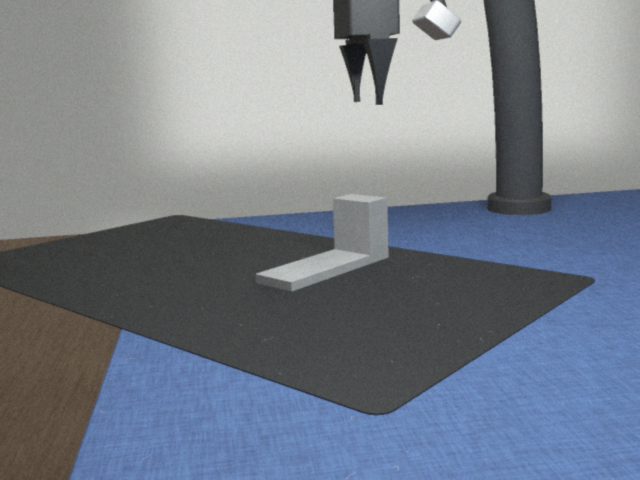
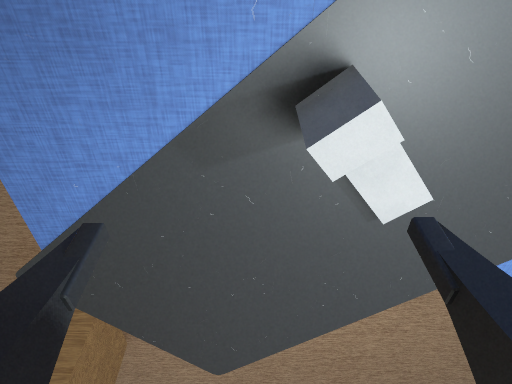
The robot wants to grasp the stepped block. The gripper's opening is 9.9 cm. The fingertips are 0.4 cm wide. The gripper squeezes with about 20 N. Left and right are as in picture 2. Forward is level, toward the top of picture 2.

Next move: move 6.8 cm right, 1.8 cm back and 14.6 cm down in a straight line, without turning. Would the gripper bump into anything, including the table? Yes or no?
No
